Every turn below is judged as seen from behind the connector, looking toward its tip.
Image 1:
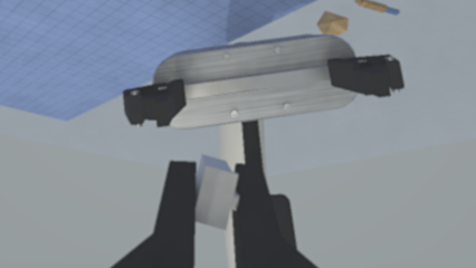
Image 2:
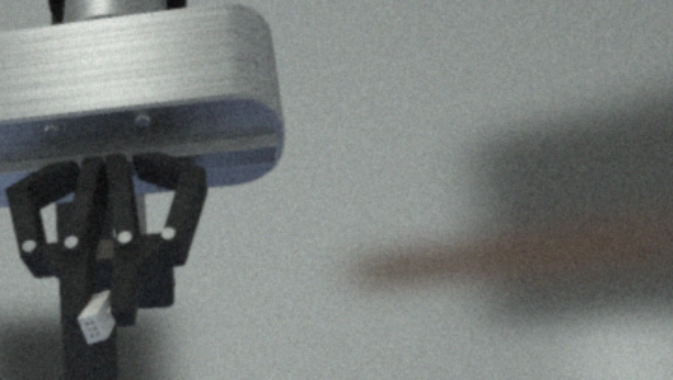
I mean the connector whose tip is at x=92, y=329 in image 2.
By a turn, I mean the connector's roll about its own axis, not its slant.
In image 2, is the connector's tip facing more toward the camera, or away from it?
Toward

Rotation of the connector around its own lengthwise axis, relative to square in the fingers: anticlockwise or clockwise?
Clockwise
